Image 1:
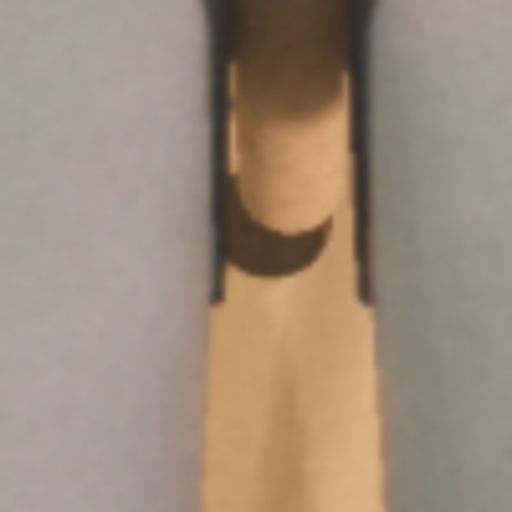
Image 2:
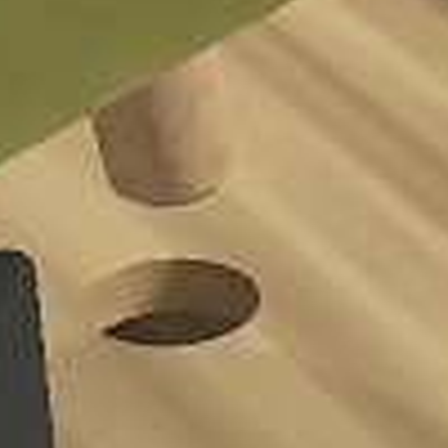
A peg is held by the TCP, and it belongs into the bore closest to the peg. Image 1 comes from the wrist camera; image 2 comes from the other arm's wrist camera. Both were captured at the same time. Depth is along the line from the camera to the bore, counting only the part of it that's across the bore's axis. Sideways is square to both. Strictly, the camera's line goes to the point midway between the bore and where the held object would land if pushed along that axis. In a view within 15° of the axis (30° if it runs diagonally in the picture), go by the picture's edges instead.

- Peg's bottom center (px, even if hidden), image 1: (290, 187)
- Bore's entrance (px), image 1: (267, 215)
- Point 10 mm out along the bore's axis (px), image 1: (295, 158)
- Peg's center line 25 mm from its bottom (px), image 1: (289, 11)
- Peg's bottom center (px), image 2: (176, 177)
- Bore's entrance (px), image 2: (170, 301)
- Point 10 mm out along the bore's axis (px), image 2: (159, 114)
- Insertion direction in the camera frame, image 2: [-0.01, 0.86, 0.51]
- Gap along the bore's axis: 6.9 mm
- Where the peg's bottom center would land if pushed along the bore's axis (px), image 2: (183, 305)
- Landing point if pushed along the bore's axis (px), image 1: (270, 226)

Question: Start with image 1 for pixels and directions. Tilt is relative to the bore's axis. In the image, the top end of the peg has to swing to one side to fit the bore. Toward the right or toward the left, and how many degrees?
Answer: Toward the right, 10°

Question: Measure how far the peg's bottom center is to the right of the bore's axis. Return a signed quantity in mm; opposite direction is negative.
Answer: +0.5
